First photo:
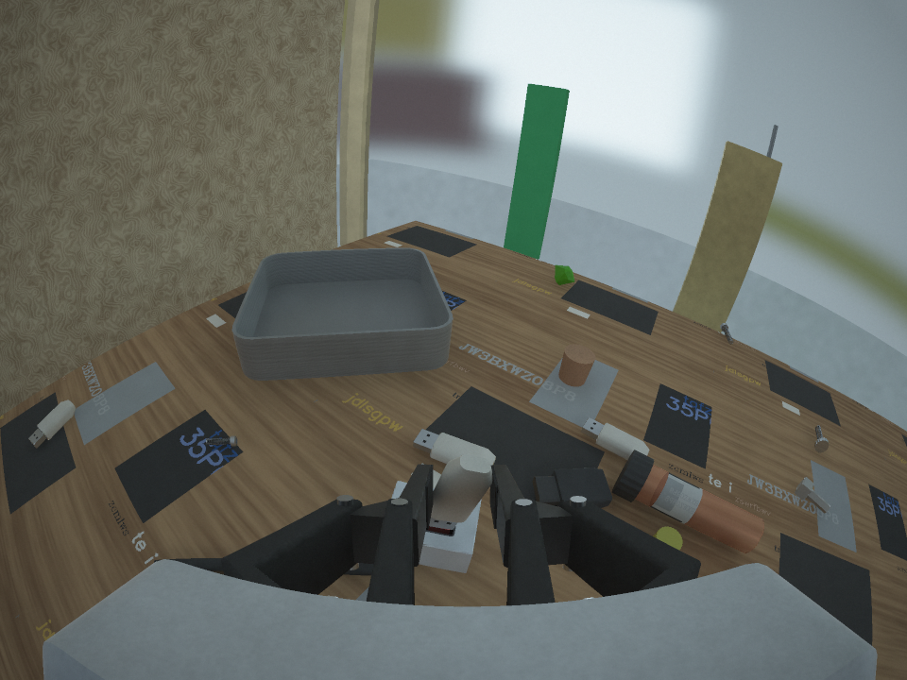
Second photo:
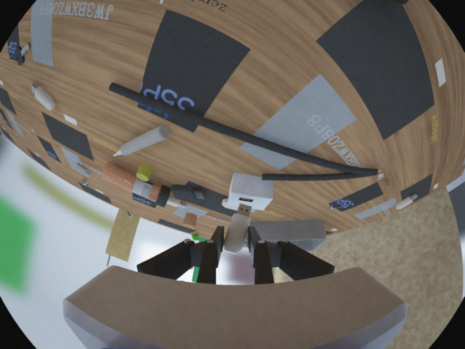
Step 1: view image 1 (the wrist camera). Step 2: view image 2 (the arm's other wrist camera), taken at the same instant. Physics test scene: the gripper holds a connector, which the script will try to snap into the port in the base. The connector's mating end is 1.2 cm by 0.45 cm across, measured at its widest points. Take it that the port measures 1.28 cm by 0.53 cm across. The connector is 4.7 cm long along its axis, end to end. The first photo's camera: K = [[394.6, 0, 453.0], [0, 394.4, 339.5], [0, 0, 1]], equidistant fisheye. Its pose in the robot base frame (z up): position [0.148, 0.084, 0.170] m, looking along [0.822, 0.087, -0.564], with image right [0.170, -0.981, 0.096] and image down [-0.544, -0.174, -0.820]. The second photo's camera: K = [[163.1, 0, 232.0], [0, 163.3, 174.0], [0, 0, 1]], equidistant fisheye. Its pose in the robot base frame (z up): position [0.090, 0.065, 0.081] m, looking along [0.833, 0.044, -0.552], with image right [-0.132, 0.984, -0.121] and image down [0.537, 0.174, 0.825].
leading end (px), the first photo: [439, 523]
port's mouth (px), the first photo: [439, 527]
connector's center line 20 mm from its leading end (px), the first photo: [452, 501]
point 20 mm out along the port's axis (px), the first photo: [442, 504]
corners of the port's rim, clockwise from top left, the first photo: [426, 519], [454, 525], [452, 535], [423, 529]
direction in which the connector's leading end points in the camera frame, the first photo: [-0.28, 0.77, 0.57]
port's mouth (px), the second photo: [245, 199]
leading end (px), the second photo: [245, 205]
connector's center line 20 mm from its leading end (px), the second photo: [239, 224]
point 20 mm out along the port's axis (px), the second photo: [244, 219]
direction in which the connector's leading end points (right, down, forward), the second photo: [0.31, -0.77, 0.55]
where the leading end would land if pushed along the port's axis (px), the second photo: [246, 199]
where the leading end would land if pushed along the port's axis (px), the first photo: [438, 530]
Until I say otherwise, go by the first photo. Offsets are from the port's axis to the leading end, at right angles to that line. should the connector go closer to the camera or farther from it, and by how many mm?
farther from the camera, 1.7 mm
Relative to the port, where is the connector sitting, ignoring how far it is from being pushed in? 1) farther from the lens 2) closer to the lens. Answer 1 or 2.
2
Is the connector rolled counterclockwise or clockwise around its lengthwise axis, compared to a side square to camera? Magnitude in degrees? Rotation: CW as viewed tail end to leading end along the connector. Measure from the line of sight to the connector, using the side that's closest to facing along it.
counterclockwise, 25°
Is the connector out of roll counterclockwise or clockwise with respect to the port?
counterclockwise
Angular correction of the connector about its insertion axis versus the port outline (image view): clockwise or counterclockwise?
clockwise
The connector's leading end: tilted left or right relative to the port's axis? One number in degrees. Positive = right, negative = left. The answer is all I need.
-11
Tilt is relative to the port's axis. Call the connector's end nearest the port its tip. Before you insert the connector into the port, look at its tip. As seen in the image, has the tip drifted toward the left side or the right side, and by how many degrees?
The left side, 11 degrees
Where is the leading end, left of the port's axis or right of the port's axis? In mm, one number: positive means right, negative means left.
-0.2
